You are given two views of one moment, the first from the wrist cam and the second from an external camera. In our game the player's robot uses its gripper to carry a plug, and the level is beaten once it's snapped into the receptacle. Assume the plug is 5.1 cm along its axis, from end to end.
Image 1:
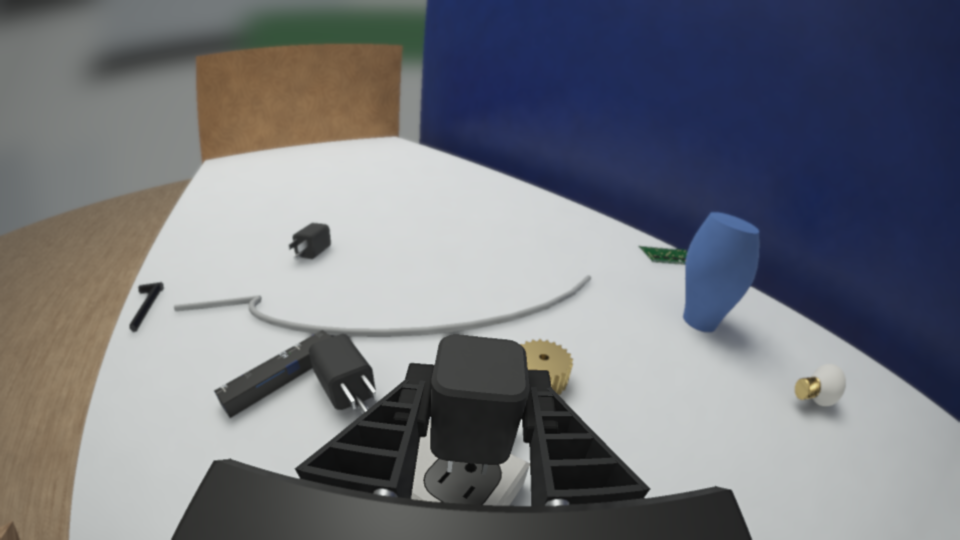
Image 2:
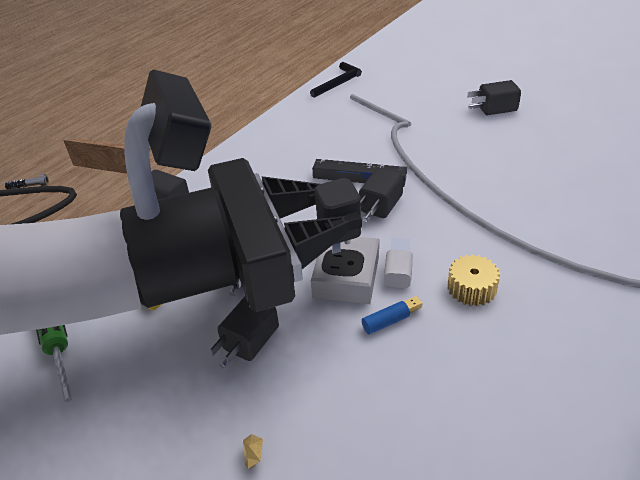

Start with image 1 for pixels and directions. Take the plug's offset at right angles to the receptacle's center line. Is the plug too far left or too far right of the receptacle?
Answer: right
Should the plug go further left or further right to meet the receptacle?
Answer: left
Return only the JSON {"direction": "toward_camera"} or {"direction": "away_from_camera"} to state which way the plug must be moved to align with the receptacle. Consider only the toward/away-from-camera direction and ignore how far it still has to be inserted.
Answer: {"direction": "away_from_camera"}
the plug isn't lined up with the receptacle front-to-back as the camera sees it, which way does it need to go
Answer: back, away from the camera
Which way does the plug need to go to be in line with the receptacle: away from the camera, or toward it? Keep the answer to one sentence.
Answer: It needs to go away from the camera.
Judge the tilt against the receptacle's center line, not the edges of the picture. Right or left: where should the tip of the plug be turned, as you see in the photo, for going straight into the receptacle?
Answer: right
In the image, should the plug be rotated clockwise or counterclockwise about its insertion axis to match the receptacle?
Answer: clockwise
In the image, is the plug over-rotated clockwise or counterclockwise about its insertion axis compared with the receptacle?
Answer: counterclockwise
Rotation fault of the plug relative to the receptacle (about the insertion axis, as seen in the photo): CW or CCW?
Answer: CCW
